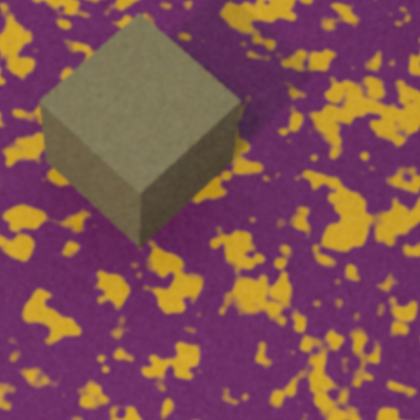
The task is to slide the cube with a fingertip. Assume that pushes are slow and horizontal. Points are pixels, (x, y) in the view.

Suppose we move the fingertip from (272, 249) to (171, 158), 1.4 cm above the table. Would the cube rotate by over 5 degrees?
No.
